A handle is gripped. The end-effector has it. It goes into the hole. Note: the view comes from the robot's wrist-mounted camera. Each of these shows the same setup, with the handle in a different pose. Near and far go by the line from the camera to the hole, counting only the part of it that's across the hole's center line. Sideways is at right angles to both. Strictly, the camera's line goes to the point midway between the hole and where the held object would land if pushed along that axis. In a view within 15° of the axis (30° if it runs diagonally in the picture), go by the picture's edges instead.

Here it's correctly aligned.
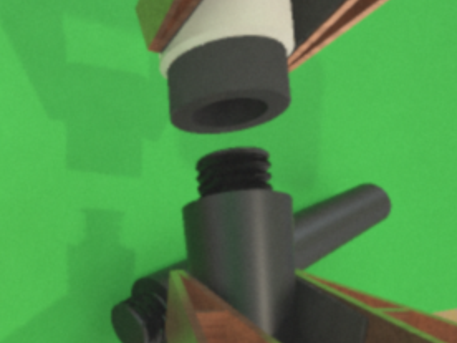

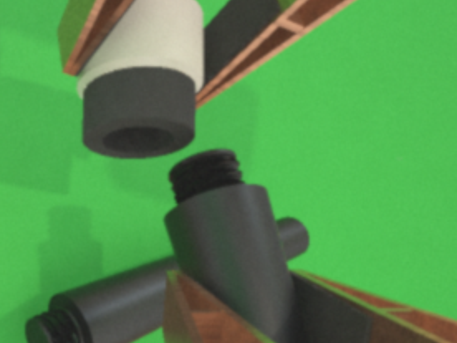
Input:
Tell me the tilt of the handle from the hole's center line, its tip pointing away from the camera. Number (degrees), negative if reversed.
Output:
4
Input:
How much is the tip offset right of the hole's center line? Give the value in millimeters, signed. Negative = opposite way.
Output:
14.1
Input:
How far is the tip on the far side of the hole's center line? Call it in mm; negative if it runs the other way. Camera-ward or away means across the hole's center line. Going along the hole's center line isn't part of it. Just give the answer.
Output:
4.9

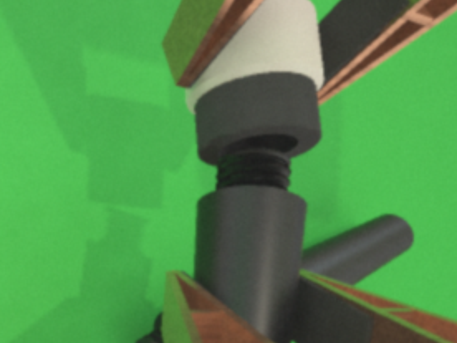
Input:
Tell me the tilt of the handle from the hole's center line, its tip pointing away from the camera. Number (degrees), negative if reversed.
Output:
7
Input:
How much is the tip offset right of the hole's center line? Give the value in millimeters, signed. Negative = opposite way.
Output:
-1.1
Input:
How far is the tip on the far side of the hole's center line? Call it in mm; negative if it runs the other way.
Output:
2.0

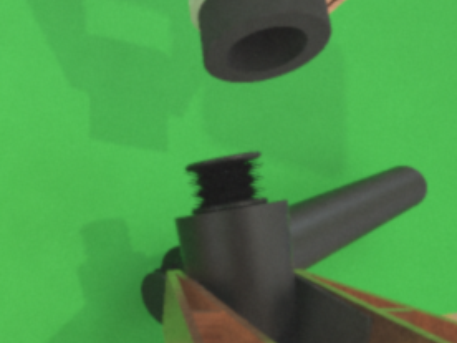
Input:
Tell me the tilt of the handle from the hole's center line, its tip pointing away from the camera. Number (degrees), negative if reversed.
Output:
-21
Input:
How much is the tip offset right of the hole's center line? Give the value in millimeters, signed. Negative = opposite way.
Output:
-11.3

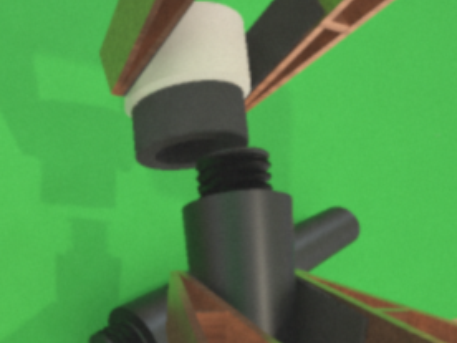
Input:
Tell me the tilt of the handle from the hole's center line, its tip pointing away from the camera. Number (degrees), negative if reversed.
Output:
0
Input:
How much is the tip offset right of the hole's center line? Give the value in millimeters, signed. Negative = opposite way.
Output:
8.6
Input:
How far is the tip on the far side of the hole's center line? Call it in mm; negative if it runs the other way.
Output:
-3.6

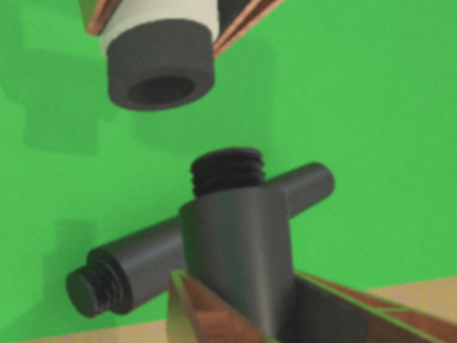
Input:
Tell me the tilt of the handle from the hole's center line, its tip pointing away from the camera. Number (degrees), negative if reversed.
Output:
2
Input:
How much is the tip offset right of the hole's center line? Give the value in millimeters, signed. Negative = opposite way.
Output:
13.4
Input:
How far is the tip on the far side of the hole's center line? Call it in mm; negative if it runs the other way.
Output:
-5.9

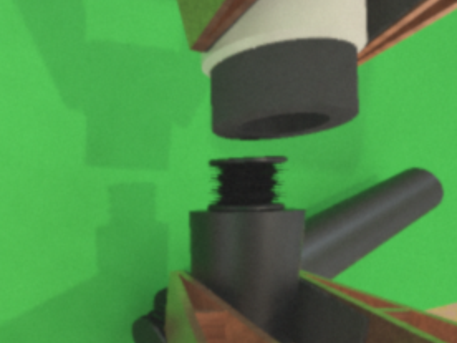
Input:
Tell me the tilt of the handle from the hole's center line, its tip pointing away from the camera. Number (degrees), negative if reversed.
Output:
-9
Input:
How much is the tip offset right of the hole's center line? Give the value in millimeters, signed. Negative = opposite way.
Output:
-6.5
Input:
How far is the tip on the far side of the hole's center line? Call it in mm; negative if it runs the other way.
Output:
8.4

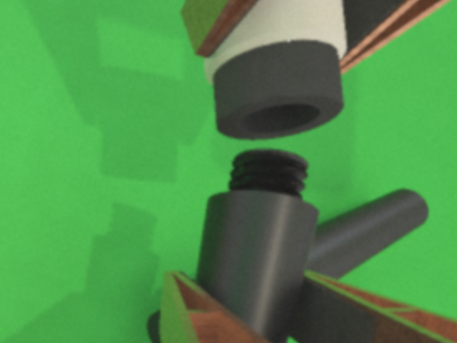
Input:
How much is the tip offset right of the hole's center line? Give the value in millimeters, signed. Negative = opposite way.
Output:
-2.1
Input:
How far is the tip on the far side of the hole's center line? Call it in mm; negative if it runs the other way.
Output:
0.7
